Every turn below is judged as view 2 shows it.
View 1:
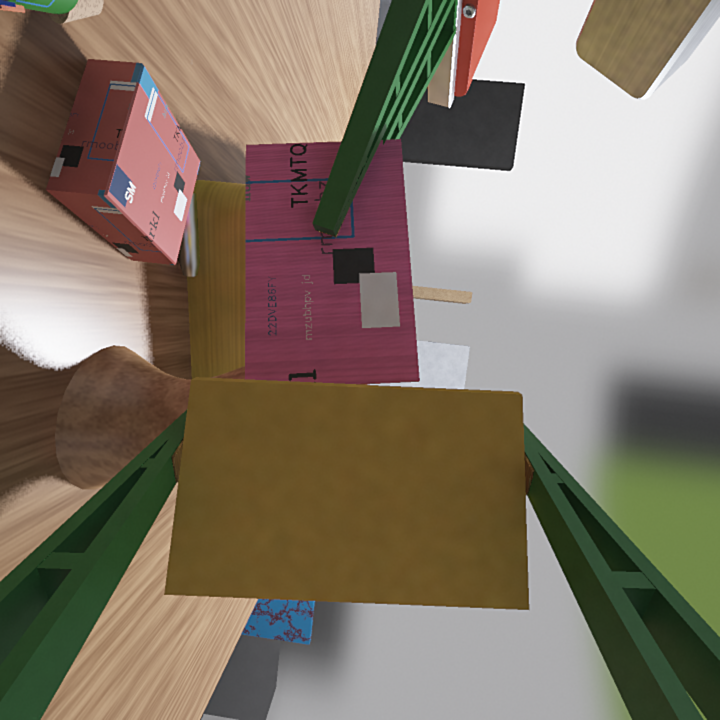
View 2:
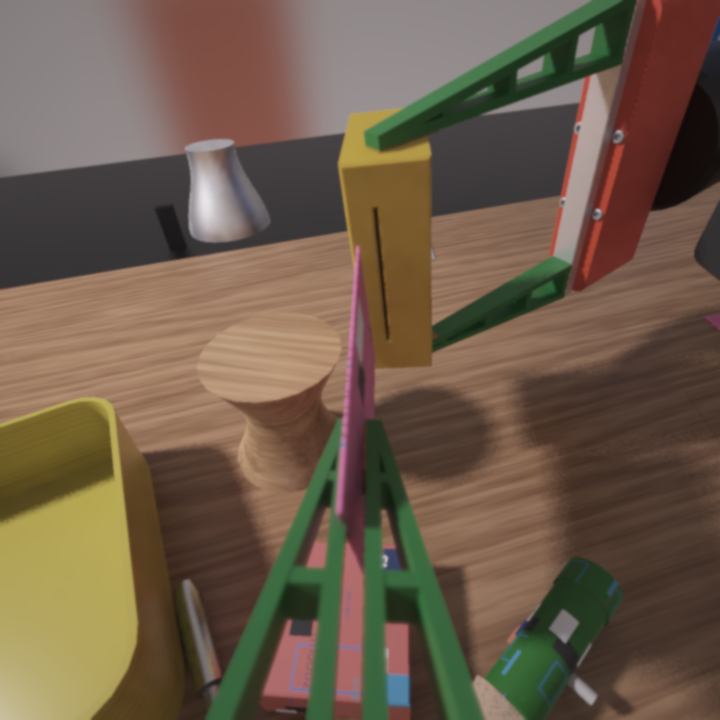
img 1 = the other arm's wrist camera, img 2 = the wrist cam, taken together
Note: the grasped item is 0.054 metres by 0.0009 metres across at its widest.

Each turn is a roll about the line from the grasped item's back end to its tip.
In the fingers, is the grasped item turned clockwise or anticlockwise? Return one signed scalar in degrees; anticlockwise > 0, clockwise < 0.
8
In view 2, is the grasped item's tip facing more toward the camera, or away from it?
away
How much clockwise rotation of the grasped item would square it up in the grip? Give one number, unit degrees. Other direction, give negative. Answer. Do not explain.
8
